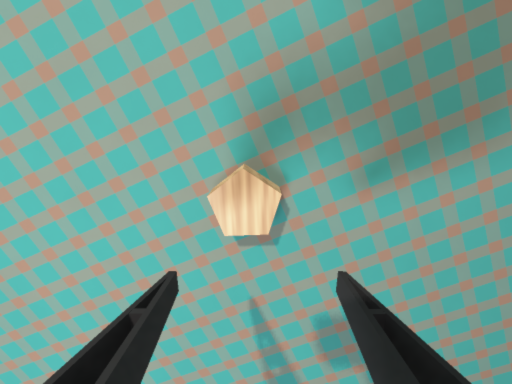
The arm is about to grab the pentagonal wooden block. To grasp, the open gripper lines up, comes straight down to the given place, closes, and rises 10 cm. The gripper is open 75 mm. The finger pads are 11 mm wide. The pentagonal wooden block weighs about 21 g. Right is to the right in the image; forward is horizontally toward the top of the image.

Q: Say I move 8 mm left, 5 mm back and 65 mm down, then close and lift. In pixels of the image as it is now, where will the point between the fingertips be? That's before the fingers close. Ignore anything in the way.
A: (246, 231)

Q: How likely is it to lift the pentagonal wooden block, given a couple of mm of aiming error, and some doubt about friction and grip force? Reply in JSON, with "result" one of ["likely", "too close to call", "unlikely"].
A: {"result": "likely"}

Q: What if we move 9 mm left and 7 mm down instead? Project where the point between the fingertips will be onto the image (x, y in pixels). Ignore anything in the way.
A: (240, 272)

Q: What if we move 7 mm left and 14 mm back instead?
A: (243, 305)
